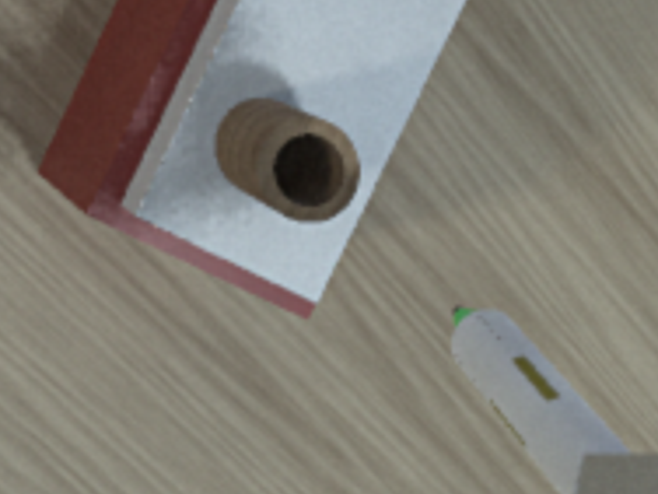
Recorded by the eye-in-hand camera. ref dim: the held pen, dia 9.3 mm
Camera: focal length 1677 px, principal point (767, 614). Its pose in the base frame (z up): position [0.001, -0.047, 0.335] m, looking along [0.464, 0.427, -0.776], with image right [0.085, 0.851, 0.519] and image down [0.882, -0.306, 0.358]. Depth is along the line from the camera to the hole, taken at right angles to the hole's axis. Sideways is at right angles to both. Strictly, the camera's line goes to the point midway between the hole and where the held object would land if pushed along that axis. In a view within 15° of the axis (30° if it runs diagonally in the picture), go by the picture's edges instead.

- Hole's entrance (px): (309, 170)
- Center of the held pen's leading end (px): (456, 309)
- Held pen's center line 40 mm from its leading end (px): (555, 425)
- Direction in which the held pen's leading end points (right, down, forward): [-0.44, -0.49, 0.75]
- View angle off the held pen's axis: 27 degrees
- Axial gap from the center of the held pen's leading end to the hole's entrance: 36 mm
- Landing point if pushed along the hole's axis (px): (371, 259)
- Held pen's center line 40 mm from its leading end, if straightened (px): (580, 381)
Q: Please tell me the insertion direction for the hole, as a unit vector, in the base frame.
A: [0.00, 0.00, -1.00]
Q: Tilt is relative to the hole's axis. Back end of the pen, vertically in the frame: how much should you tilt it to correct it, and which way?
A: 9°, up
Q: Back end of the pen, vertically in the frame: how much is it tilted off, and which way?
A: 9°, down
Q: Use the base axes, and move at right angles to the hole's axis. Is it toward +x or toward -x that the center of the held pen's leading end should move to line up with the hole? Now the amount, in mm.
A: -x, 15 mm
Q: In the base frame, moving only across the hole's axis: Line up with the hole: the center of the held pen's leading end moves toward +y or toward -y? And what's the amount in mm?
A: -y, 7 mm
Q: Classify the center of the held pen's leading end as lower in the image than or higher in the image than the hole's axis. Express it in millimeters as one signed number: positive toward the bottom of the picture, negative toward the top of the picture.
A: 7
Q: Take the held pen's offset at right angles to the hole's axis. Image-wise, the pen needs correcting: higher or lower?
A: Higher
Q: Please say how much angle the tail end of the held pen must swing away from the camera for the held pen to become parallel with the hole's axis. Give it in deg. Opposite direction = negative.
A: 0
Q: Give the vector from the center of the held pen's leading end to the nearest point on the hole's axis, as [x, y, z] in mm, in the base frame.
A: [-15.1, -6.6, 0.0]
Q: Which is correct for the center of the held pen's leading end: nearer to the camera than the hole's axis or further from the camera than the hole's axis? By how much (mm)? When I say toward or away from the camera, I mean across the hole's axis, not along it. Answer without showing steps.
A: Further, 15 mm
